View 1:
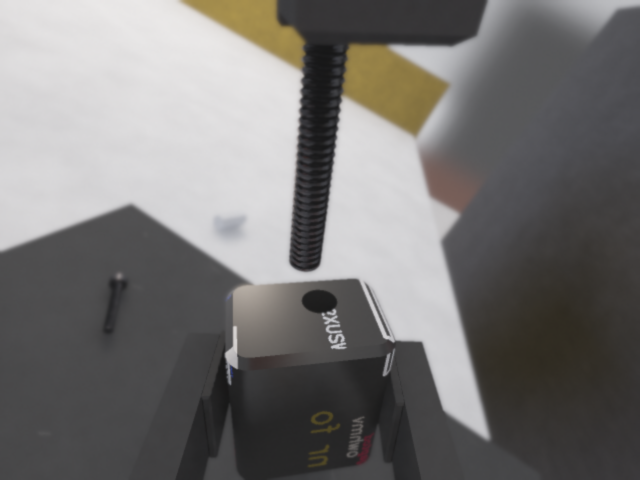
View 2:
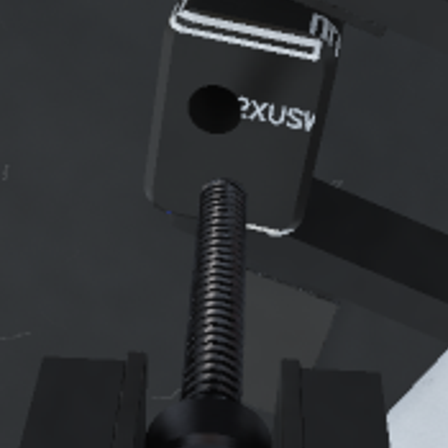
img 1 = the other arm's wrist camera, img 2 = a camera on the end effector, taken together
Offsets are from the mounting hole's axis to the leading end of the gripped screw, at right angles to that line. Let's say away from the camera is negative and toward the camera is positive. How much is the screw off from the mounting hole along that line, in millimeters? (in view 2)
-3.6 mm
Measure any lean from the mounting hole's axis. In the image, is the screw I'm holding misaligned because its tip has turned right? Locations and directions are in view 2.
No
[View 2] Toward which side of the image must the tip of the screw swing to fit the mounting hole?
Right
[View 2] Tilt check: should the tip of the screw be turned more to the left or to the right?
right
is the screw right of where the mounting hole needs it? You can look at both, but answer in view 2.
yes
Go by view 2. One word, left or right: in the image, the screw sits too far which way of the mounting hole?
right
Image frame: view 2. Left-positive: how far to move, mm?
4.5 mm
